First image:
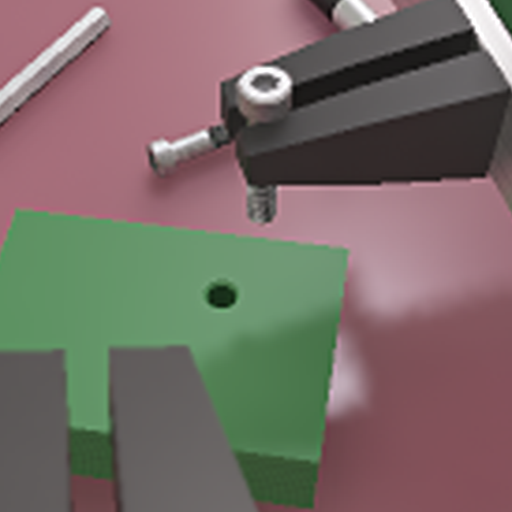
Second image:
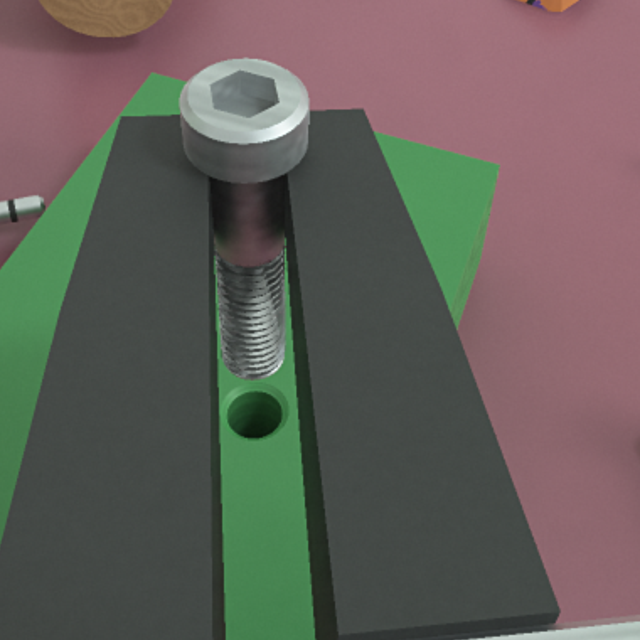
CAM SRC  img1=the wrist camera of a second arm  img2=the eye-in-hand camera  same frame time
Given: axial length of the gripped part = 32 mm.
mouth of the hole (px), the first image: (221, 294)
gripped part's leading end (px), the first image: (261, 213)
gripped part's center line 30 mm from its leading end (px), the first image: (264, 92)
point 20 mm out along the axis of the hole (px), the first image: (220, 231)
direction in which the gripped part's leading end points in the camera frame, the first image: [0.01, 0.51, 0.86]
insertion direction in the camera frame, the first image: [0.01, 0.51, 0.86]
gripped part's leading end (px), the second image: (253, 355)
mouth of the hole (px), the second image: (254, 411)
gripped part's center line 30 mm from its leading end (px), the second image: (245, 115)
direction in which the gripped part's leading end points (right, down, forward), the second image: [-0.07, 0.69, 0.72]
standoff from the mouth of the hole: 22.8 mm
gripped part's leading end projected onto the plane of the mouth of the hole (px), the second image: (258, 477)
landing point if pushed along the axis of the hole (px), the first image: (259, 286)
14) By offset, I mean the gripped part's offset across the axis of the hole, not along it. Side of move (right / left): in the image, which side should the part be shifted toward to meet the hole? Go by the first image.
Left
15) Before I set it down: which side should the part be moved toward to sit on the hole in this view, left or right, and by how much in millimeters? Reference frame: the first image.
Left, 8.2 millimeters
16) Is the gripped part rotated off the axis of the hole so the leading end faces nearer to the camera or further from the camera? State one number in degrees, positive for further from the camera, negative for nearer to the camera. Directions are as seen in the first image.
0.0
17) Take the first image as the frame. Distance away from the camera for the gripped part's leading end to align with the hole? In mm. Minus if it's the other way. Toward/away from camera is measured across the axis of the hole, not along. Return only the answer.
-2.3
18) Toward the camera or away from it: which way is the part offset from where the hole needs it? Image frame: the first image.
Away
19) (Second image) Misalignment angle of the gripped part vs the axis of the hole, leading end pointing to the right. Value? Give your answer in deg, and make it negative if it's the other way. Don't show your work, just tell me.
0.0
